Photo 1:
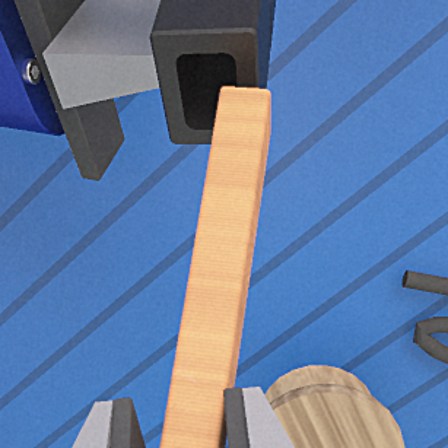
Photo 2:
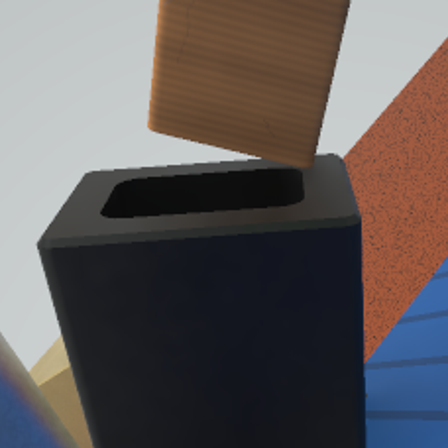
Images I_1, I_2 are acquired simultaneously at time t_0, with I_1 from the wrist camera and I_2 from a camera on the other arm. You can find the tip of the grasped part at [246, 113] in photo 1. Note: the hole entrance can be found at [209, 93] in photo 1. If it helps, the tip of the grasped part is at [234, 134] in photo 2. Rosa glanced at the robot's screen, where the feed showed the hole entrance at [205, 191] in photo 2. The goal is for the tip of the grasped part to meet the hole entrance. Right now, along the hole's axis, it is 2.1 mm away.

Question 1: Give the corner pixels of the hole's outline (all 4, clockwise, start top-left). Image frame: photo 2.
[118, 179], [301, 166], [306, 204], [95, 220]

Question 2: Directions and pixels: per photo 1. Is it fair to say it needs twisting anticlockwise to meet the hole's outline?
Yes

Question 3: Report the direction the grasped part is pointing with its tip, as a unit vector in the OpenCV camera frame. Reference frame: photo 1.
[0.15, -0.96, 0.23]

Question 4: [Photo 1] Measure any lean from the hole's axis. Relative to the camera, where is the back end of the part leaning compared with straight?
Away from the camera

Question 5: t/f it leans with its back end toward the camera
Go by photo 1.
false

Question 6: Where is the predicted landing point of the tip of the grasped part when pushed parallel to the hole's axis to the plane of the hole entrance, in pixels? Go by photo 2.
[238, 165]

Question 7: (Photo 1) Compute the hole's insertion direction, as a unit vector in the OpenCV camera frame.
[0.12, -0.86, 0.50]

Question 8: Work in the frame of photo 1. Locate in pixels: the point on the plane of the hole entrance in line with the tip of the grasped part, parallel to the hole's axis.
[247, 104]

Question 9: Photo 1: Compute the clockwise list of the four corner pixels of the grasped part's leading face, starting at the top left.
[219, 86], [270, 89], [270, 137], [225, 134]

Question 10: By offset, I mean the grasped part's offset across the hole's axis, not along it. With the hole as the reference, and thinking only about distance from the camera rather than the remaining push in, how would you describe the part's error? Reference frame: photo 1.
Further from the camera than the target

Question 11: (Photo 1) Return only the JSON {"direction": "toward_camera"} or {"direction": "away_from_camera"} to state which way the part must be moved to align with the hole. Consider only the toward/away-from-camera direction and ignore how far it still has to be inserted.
{"direction": "toward_camera"}

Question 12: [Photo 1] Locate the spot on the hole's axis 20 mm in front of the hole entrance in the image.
[190, 190]

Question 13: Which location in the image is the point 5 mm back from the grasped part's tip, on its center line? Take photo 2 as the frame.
[247, 55]

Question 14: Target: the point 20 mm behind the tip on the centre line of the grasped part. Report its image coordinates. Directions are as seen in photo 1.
[227, 237]

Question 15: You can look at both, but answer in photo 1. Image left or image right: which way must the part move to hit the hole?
Image left

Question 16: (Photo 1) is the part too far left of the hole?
no
